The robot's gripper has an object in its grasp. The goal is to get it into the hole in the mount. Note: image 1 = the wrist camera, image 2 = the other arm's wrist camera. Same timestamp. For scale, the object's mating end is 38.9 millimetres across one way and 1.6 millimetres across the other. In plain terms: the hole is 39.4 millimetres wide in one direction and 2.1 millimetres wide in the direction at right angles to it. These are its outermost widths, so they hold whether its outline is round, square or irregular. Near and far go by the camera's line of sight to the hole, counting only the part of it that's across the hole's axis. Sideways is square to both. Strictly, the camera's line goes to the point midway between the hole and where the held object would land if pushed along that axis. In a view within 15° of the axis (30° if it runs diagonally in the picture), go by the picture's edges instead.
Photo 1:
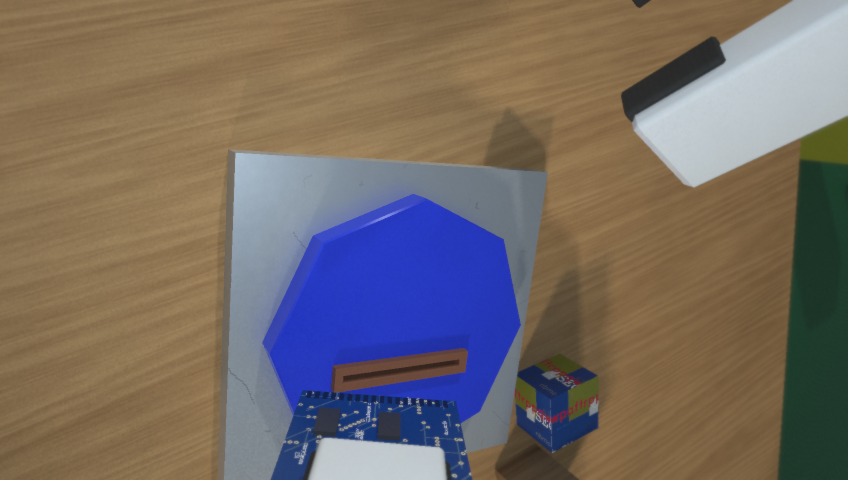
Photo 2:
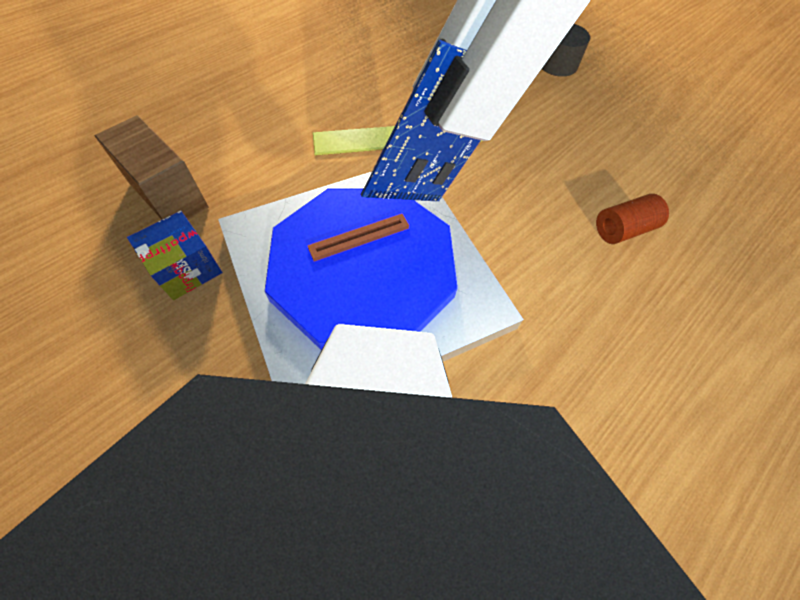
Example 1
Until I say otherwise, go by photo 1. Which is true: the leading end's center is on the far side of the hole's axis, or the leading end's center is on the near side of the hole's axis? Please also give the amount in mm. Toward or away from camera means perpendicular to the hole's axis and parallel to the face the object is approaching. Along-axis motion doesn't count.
near side, 15.2 mm
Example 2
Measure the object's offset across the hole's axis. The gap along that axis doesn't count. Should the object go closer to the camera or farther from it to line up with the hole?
Farther
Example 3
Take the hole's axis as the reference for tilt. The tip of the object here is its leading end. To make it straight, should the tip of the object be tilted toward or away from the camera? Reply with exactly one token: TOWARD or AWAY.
TOWARD
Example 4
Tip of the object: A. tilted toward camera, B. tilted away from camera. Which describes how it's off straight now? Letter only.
B
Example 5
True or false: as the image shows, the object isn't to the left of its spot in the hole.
False
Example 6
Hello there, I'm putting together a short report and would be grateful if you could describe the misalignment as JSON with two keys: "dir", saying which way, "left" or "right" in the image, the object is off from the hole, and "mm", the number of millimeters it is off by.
{"dir": "left", "mm": 10.0}
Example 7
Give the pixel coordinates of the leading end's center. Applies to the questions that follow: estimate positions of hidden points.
(379, 398)
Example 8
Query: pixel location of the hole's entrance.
(405, 370)
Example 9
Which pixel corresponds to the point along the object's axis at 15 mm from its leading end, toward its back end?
(377, 429)
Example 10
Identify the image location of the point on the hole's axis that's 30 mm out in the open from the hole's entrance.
(459, 421)
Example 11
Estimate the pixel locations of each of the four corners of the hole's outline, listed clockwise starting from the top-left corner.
(343, 376), (460, 359), (459, 365), (343, 383)
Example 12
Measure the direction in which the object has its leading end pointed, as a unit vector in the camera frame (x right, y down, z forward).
[-0.05, -0.21, 0.98]
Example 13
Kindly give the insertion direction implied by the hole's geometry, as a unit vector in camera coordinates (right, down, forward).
[-0.49, -0.23, 0.84]
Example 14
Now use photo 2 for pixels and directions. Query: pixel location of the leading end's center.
(401, 198)
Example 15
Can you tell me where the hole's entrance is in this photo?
(359, 235)
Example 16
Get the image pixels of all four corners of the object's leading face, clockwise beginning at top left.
(360, 194), (436, 199), (438, 202), (361, 197)
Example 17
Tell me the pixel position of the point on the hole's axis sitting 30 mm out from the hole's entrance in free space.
(355, 185)
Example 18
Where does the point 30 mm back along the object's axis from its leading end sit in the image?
(440, 135)
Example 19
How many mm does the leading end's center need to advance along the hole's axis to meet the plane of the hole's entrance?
19.2 mm
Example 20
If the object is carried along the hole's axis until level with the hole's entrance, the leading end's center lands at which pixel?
(400, 228)
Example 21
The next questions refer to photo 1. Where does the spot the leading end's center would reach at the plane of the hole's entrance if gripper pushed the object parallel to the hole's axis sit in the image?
(350, 366)
